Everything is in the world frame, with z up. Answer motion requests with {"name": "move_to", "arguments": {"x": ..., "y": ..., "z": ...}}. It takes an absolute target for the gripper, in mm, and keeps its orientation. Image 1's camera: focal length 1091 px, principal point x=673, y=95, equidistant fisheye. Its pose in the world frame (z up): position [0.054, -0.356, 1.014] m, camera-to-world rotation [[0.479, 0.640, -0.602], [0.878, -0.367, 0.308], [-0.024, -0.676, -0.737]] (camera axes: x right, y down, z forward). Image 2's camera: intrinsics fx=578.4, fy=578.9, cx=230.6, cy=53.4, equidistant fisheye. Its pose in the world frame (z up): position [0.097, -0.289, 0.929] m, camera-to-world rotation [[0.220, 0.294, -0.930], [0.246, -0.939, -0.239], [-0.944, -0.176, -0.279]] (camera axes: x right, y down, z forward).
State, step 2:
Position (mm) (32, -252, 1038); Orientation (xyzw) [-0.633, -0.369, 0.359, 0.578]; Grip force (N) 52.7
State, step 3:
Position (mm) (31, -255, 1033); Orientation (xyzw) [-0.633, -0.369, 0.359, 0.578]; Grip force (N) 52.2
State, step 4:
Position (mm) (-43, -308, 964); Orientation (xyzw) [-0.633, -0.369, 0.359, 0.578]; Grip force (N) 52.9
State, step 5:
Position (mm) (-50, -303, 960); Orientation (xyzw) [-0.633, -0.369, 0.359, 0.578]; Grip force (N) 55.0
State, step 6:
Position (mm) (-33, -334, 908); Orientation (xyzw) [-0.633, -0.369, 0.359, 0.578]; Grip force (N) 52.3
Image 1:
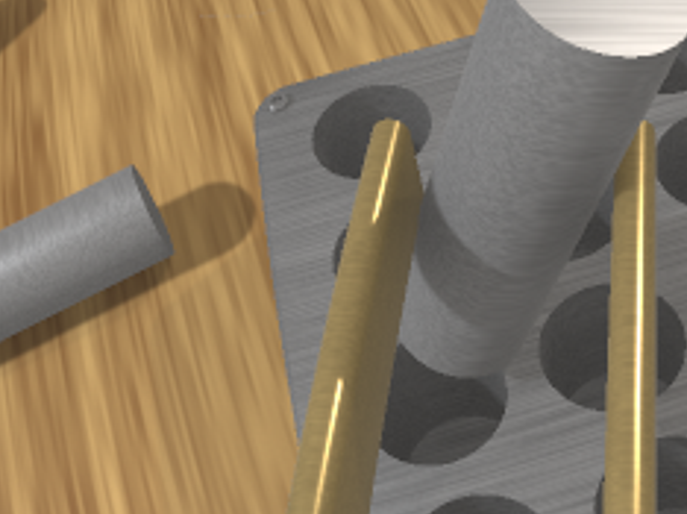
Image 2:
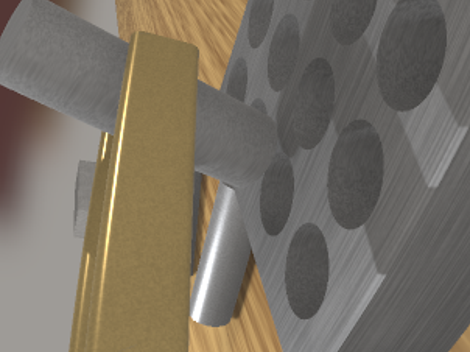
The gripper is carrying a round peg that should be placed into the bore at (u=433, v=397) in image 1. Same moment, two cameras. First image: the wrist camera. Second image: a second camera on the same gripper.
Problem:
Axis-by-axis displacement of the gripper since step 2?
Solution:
(-65, -82, -130)

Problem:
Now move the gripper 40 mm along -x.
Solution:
{"name": "move_to", "arguments": {"x": -73, "y": -334, "z": 908}}

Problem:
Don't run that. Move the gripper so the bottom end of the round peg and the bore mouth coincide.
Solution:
{"name": "move_to", "arguments": {"x": -27, "y": -343, "z": 900}}
